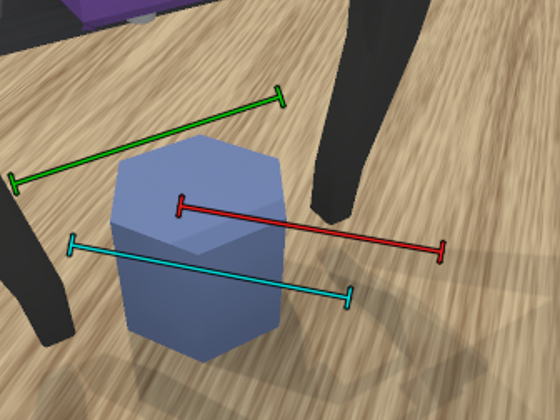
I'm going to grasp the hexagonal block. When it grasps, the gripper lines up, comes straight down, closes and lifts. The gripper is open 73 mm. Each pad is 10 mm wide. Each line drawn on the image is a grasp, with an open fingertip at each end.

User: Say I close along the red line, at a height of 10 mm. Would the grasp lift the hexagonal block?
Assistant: No.
